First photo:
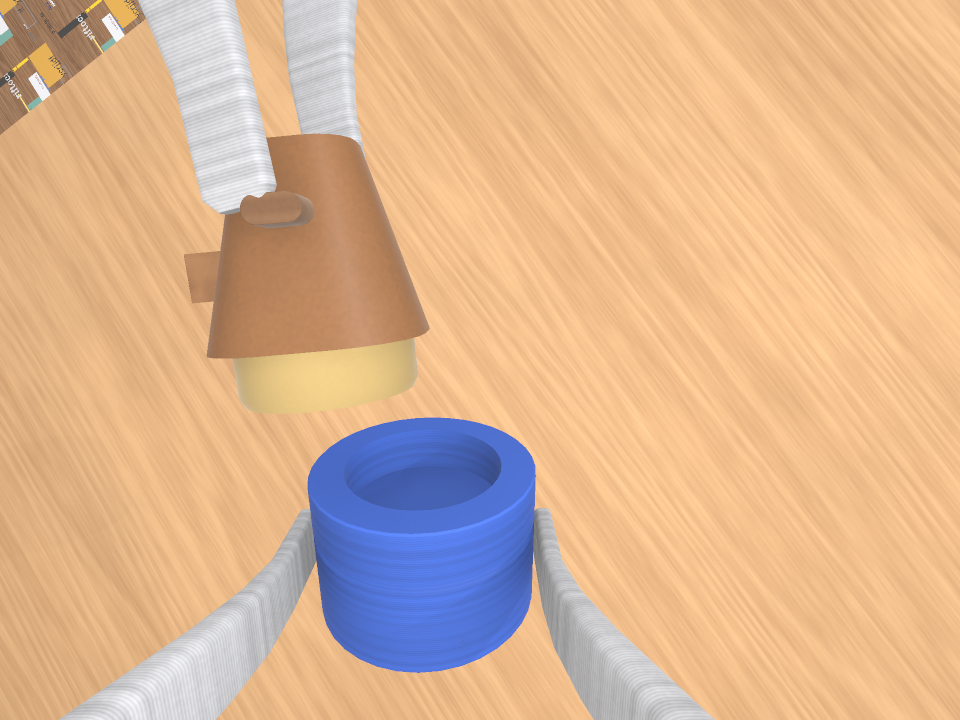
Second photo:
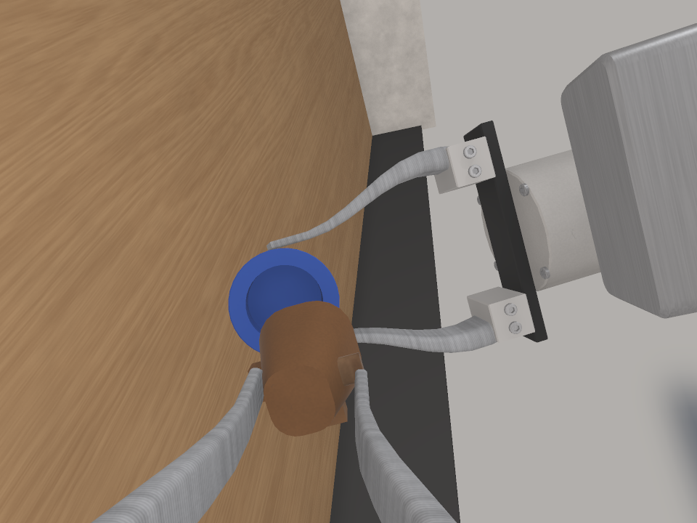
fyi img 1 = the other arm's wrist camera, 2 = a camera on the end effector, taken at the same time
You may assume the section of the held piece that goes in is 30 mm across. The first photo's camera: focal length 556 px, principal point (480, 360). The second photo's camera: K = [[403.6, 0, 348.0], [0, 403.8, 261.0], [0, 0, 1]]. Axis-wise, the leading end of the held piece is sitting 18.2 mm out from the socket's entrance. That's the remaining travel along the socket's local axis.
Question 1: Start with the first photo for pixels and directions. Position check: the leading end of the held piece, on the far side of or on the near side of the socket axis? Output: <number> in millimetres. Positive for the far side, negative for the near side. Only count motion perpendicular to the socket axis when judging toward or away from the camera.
-3.4
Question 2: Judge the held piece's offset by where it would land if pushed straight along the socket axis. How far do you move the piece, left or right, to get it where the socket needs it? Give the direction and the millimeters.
15.5 mm right
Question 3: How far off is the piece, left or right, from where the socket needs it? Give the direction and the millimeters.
15.5 mm left
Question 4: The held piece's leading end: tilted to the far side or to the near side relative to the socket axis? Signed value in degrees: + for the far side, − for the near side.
-11
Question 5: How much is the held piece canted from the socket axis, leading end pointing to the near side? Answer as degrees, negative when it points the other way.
11
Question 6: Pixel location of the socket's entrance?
(423, 464)
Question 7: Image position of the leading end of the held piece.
(332, 391)
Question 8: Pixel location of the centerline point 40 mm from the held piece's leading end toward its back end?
(300, 151)
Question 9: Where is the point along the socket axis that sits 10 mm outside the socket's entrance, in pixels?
(421, 418)
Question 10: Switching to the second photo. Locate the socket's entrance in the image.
(284, 303)
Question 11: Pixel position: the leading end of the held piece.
(313, 343)
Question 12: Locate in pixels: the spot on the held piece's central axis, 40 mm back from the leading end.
(299, 400)
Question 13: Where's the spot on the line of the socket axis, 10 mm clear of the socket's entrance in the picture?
(284, 307)
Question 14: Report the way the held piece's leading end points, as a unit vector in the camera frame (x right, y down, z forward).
[0.00, -0.17, 0.99]
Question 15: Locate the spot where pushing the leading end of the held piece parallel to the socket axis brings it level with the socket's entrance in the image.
(310, 333)
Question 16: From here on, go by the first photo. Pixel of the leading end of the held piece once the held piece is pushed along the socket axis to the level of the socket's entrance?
(341, 482)
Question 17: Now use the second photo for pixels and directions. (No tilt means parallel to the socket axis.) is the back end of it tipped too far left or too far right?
left
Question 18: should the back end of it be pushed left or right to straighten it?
right
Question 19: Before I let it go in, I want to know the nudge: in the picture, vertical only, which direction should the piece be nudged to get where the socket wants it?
Up
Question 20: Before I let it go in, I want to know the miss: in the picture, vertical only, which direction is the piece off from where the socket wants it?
Down
